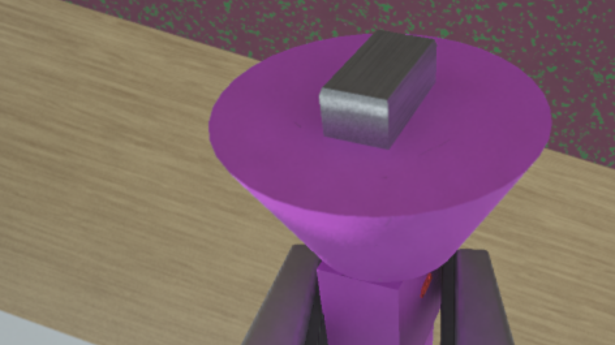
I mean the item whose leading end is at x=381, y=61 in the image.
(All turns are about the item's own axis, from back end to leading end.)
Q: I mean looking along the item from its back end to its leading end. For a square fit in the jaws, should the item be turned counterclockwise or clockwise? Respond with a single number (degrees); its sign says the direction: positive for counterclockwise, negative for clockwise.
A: -17
